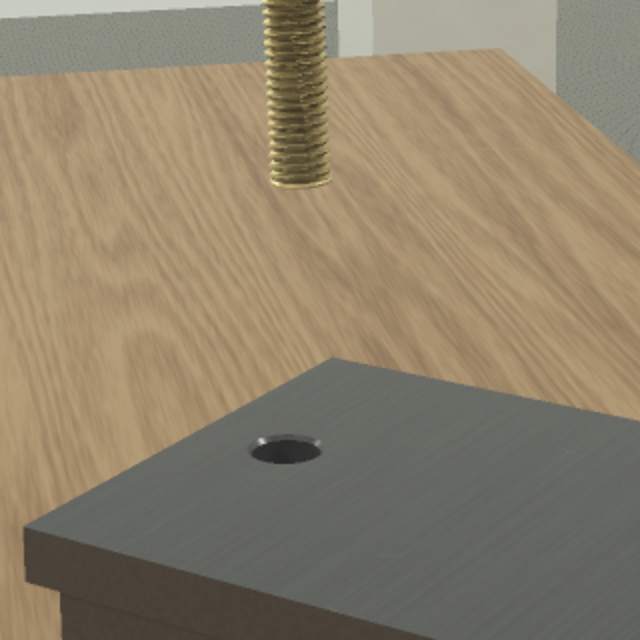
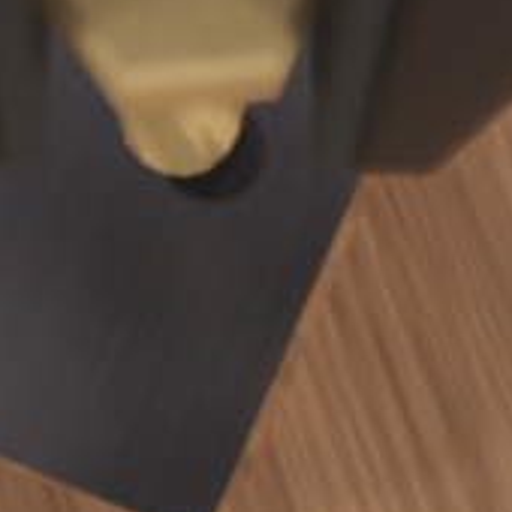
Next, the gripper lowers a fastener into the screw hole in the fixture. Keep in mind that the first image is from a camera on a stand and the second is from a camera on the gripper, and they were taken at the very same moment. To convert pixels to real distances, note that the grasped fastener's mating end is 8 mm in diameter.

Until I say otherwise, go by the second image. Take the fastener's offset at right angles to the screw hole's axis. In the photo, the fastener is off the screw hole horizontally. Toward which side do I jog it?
The right side

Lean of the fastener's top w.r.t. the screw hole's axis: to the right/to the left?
Right

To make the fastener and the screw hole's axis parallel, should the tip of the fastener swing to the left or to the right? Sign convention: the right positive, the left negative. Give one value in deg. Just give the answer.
2

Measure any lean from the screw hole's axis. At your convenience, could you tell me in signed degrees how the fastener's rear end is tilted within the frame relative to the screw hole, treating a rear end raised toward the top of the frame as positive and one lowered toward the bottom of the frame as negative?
-2°

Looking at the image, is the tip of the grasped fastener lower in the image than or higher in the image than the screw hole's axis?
Lower
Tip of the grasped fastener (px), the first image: [301, 182]
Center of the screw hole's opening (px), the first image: [286, 448]
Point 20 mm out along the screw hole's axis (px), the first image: [283, 296]
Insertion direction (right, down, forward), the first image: [0.02, 0.98, 0.19]
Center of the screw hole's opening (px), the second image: [210, 150]
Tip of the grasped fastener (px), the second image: [181, 118]
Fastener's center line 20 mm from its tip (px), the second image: [182, 55]
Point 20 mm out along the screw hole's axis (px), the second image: [208, 100]
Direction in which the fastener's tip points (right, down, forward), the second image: [-0.13, 0.18, 0.97]
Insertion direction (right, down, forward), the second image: [-0.10, 0.21, 0.97]
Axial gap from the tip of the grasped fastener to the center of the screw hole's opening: 34 mm
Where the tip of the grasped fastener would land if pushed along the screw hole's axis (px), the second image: [190, 198]
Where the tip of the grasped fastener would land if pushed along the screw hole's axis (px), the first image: [305, 436]

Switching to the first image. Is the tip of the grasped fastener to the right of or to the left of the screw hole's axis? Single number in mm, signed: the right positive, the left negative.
2

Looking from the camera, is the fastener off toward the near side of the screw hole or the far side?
Far side

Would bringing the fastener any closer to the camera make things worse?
No
